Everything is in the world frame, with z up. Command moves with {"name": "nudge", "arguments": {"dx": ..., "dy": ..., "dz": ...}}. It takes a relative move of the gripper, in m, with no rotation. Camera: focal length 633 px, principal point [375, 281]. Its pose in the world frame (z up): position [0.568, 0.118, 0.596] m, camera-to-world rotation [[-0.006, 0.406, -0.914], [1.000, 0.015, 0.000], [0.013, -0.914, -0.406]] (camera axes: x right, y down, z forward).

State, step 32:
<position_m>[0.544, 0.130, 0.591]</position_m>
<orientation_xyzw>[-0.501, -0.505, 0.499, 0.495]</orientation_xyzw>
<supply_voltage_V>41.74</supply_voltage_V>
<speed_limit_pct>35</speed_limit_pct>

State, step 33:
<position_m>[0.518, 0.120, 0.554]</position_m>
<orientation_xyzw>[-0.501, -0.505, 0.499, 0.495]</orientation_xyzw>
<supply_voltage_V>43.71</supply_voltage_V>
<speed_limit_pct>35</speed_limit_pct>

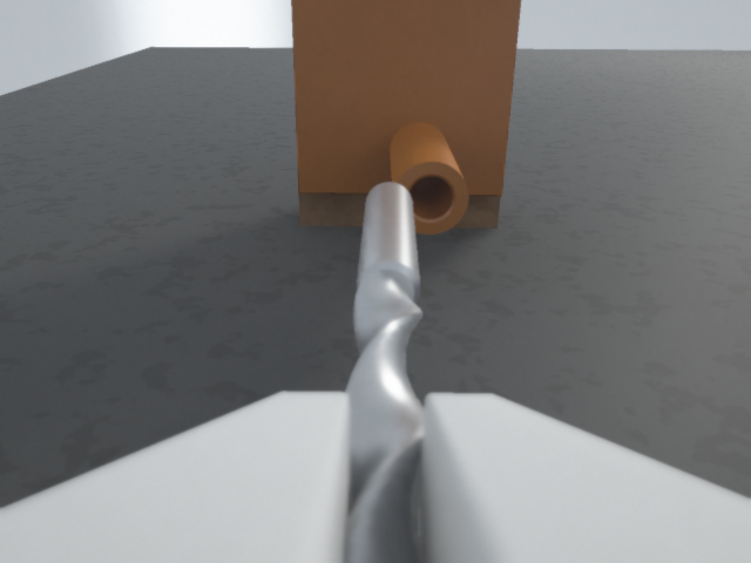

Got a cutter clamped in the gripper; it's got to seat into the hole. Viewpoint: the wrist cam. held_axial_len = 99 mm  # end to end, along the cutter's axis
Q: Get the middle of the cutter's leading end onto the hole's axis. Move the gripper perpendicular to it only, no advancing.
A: {"name": "nudge", "arguments": {"dx": 0.000, "dy": 0.010, "dz": -0.002}}
